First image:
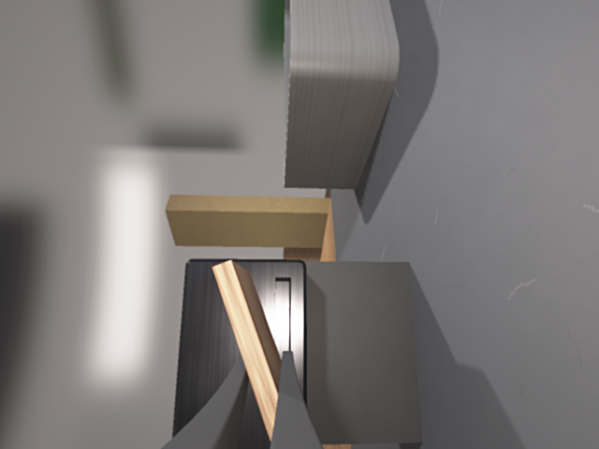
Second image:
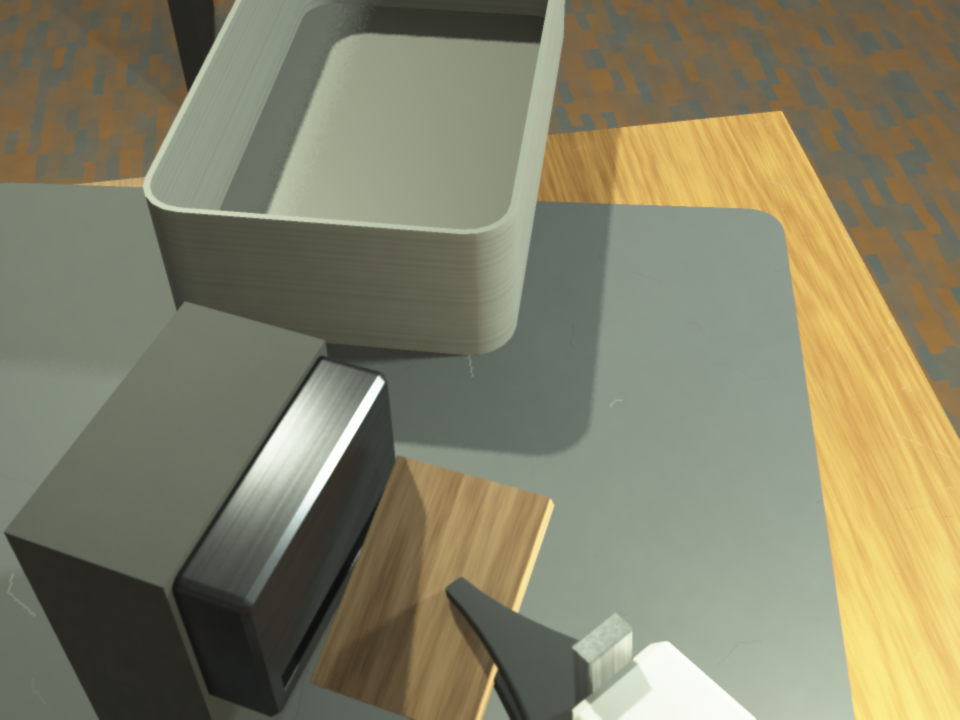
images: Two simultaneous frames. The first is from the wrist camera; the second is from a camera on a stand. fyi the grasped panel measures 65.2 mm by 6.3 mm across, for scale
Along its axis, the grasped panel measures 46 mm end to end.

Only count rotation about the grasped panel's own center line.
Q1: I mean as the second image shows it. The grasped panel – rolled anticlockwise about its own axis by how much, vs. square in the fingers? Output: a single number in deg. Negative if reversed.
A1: 21

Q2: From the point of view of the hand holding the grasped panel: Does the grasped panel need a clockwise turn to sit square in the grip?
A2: Yes

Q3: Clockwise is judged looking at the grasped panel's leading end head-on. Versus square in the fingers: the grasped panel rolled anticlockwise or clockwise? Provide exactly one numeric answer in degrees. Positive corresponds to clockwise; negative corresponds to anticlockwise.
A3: 21

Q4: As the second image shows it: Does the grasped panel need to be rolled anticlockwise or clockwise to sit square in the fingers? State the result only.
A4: Clockwise
